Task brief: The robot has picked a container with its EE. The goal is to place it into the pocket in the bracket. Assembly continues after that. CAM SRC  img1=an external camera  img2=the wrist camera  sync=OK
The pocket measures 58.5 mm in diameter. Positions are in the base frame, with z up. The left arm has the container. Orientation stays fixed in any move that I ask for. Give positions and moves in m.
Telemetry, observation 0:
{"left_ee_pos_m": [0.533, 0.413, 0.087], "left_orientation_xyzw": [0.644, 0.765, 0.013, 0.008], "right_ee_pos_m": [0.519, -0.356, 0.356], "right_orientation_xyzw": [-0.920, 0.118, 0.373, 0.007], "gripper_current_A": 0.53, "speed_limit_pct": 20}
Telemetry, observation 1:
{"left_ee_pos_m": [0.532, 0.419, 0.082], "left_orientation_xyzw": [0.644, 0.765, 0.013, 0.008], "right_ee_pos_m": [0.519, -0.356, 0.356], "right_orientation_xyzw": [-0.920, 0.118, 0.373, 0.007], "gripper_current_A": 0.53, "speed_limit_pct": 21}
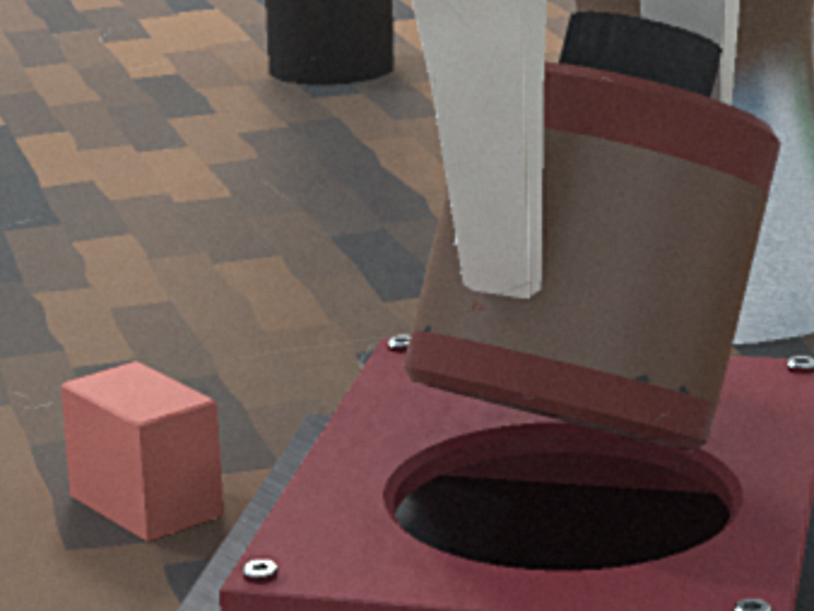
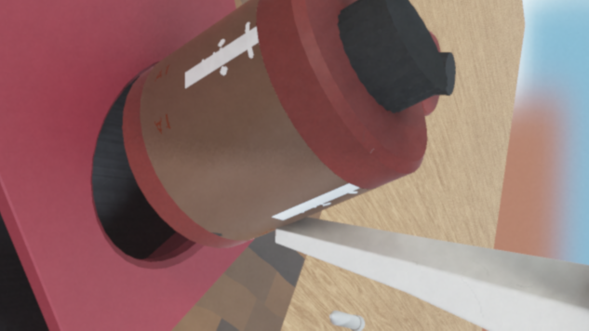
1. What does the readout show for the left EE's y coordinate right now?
0.419
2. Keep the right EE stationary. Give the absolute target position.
[0.519, -0.356, 0.356]
